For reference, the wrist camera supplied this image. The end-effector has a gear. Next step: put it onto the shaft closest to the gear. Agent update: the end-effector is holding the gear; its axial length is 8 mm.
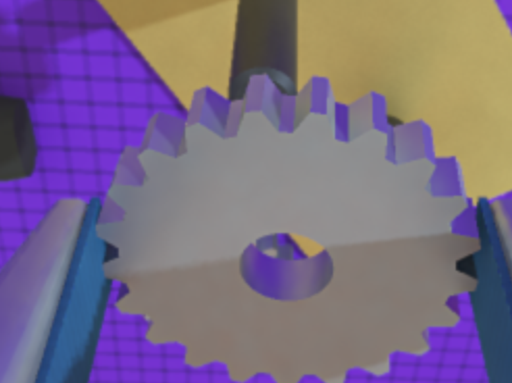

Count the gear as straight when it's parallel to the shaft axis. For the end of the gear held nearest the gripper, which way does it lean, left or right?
left

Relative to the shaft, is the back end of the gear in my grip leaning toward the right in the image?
No

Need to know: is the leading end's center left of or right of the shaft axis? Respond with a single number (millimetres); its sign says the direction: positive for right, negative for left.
5.1

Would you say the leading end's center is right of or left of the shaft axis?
Right

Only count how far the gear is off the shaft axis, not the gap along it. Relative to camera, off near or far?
Near

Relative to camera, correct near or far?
Far
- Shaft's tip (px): (262,101)
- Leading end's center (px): (289,227)
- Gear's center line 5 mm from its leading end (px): (287,251)
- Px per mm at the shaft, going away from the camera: 4.5
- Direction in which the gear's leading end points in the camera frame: [0.05, -0.60, 0.80]
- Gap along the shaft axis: 36.7 mm
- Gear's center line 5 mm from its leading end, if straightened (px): (289,251)
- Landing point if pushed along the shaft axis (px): (290,92)
